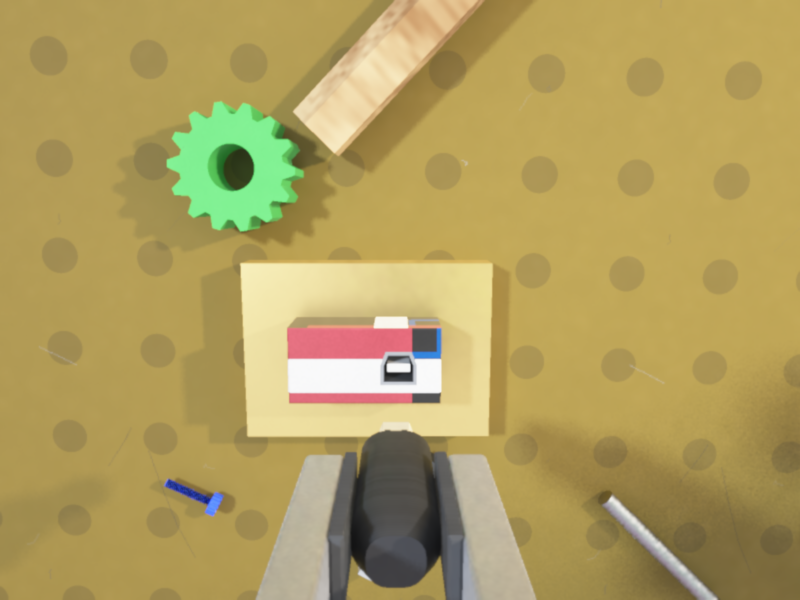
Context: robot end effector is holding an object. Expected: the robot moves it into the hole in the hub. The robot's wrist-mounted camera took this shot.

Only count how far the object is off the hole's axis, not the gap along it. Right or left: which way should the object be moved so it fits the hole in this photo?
right
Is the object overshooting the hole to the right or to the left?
left
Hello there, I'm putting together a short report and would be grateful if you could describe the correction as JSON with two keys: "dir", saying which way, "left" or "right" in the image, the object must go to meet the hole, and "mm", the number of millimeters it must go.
{"dir": "right", "mm": 1}
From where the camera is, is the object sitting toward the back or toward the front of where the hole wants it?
back
